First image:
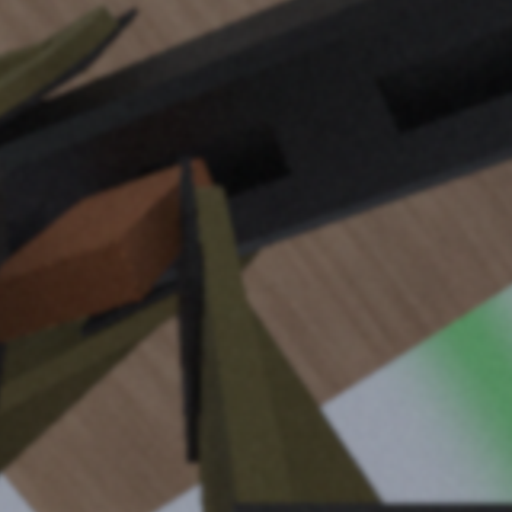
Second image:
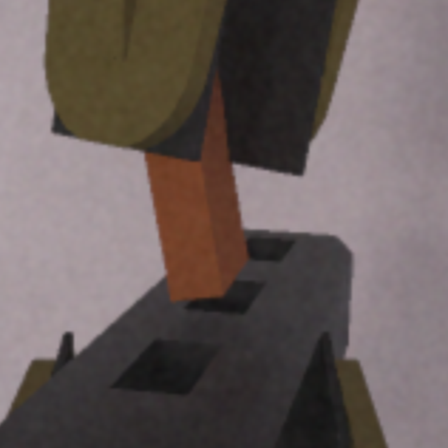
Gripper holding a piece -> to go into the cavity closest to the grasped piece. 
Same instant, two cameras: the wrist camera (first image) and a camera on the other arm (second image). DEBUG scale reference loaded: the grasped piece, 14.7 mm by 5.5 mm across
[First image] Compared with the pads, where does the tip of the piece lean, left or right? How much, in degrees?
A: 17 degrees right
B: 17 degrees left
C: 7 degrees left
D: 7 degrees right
A
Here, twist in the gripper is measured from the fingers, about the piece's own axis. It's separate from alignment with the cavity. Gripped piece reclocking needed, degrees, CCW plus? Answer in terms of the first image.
-23°
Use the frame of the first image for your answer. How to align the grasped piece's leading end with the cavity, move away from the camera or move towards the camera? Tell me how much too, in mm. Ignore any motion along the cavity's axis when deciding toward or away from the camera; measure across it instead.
4.2 mm towards
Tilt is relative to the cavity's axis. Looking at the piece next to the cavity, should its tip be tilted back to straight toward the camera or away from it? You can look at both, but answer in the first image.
Its tip should be tilted back toward the camera.
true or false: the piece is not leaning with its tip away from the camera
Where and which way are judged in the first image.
false
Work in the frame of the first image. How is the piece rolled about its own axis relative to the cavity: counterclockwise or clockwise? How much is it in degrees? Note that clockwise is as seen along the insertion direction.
1 degree clockwise
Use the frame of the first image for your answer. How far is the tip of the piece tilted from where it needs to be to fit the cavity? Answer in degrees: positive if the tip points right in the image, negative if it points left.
+9°
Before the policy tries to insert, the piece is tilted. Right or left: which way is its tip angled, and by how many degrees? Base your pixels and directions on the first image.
Right, 9 degrees
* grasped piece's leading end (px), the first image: (150, 202)
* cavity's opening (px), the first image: (213, 172)
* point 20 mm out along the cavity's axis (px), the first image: (192, 253)
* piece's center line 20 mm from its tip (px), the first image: (93, 257)
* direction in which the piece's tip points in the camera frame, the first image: [0.29, -0.21, 0.93]
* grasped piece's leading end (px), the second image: (211, 279)
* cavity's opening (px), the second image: (226, 295)
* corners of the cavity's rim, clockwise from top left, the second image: (211, 278), (267, 282), (244, 314), (182, 309)
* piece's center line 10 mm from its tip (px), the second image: (195, 189)
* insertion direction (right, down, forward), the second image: [-0.03, 0.97, 0.24]
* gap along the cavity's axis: 3.3 mm
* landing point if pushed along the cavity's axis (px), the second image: (210, 309)
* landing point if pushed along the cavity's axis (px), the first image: (154, 190)
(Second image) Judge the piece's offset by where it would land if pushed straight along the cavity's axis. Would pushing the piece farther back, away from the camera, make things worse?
No
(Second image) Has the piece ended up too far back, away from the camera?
No
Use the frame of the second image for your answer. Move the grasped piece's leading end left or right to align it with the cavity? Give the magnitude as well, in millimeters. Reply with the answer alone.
1.7 mm right
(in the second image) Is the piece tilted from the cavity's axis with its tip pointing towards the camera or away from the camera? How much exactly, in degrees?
1 degree away
